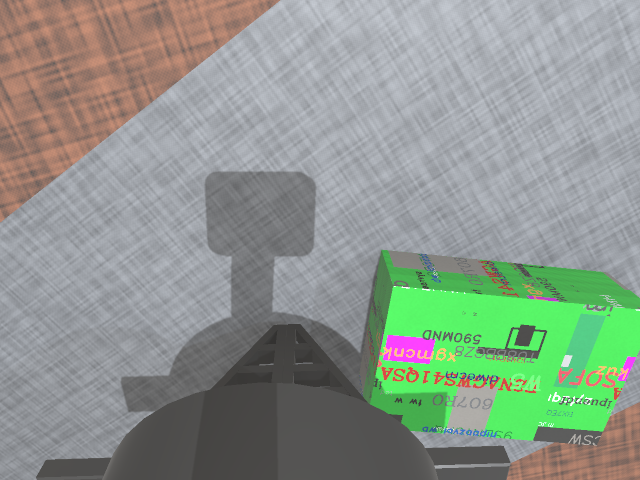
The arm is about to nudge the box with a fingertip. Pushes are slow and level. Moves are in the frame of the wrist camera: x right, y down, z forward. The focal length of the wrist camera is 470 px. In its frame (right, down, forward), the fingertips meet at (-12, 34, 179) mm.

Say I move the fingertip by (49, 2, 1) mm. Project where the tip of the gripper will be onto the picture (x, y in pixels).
(415, 333)

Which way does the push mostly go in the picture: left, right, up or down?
right

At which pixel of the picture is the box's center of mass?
(489, 347)

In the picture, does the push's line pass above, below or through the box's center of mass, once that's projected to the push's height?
Through it

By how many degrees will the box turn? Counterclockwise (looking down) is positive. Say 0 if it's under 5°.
0

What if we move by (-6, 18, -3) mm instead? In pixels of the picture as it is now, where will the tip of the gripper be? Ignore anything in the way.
(270, 378)

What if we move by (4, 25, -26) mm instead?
(293, 421)
